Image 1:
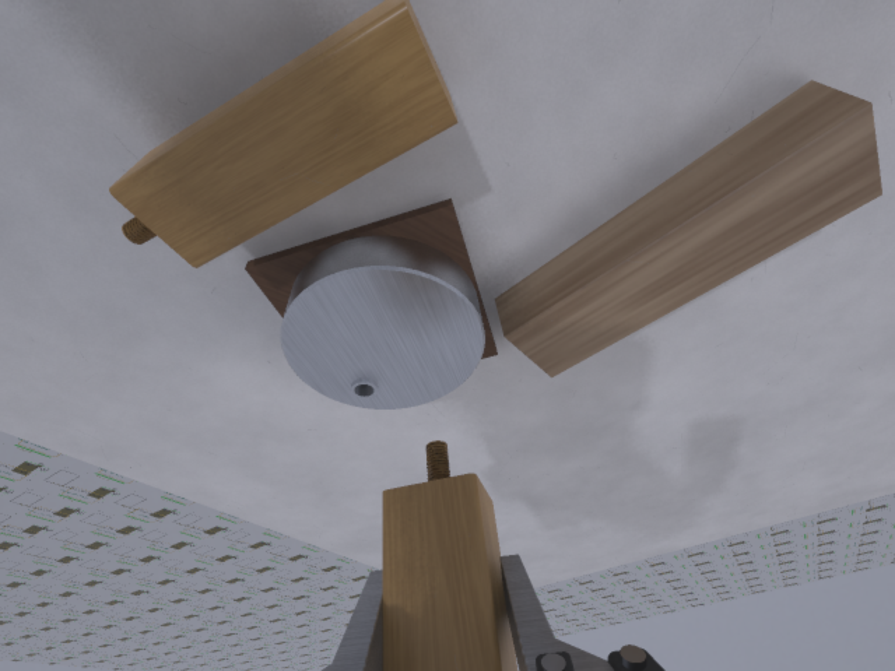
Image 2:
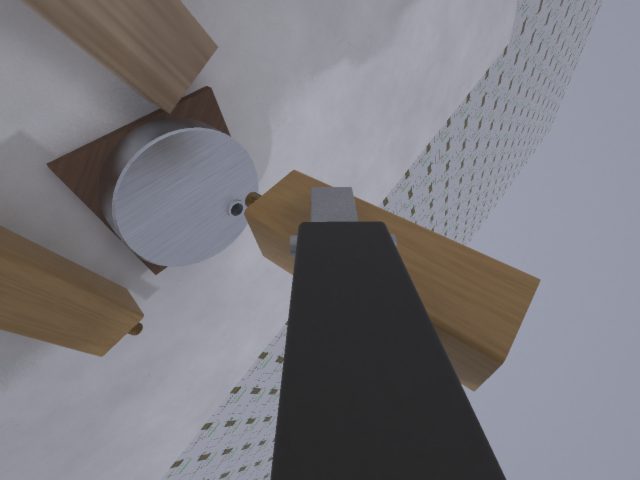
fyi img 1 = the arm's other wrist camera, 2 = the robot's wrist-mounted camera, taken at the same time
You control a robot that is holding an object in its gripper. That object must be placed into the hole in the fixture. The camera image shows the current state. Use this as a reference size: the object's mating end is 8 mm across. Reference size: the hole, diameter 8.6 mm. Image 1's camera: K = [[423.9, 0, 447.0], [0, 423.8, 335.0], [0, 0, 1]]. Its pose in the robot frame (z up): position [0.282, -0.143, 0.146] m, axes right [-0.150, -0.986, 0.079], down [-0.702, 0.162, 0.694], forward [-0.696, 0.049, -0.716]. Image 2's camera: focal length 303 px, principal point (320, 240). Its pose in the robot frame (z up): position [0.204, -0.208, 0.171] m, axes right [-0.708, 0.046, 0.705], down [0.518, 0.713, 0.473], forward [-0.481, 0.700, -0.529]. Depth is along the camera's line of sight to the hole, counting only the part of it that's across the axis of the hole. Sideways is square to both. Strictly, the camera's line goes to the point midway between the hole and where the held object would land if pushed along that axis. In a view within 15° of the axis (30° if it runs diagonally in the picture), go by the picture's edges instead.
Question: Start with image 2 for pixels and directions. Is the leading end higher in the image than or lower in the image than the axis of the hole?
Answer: Higher
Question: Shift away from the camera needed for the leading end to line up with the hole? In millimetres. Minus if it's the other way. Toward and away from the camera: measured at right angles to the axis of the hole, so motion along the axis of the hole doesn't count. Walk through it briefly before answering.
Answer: Image 2: leading end at (251, 199), hole at (237, 209)
Image 1: leading end at (436, 445), hole at (364, 390)
Let g be the gap along the axis, d the offset away from image 2's camera, and s the offset downward in image 2
s ≈ -8.7 mm
In image 2 it looks 2.1 mm out along the axis: 0.67 g + 0.74 d + 0.02 s = 2.1
In image 1 it looks 26.6 mm across the axis (right is positive): -0.64 d - 0.76 s = 26.6
Solving: g = 37.9 mm, d = -31.2 mm
So: 31.2
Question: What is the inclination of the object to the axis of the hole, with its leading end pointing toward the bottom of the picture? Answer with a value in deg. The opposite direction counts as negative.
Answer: 5
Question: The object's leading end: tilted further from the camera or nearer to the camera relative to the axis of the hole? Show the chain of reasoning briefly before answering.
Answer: If it were straight, the object would be seen about 43° from end-on
It's seen about 47° from end-on
Its rear end leans 47 - 43 = 4° further from the camera, so its leading end points nearer to the camera
So: Nearer
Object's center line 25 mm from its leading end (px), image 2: (290, 220)
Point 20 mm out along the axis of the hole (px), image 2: (256, 224)
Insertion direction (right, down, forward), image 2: [-0.70, -0.47, 0.53]
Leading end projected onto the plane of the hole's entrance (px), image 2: (209, 170)
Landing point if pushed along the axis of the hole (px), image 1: (431, 366)
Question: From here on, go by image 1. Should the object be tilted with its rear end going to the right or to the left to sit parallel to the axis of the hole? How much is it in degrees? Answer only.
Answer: Left, 1 deg
